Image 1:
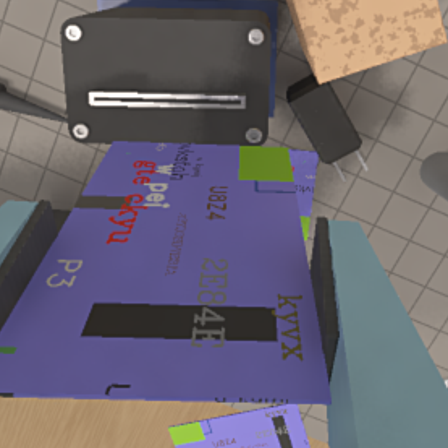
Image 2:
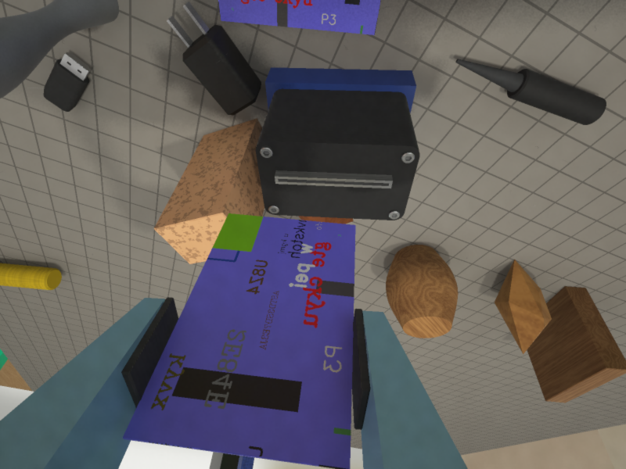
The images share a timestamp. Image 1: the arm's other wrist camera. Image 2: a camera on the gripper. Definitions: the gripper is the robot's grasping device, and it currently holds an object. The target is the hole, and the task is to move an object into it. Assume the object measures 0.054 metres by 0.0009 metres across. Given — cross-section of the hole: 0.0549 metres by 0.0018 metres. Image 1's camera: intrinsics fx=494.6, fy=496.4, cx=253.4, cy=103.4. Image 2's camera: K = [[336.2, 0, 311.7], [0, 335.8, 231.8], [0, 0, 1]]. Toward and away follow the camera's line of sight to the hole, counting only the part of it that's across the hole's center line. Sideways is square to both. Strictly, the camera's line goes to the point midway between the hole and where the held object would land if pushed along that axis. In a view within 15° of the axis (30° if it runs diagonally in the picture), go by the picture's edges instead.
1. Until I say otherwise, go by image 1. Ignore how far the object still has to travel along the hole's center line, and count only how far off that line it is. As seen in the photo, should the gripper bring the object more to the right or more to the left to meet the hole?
It should bring it more to the left.
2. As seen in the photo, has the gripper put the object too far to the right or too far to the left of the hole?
It has put it too far to the right.
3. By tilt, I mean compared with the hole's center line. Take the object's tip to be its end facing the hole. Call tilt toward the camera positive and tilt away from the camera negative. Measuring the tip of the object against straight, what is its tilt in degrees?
+4°
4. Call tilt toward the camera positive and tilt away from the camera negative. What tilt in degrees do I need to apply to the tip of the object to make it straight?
-4°
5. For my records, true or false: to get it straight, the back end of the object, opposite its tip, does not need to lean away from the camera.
True
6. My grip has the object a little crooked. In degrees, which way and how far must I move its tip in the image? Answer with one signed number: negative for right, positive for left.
-5°
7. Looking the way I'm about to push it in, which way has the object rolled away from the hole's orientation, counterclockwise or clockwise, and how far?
Clockwise, 2°.
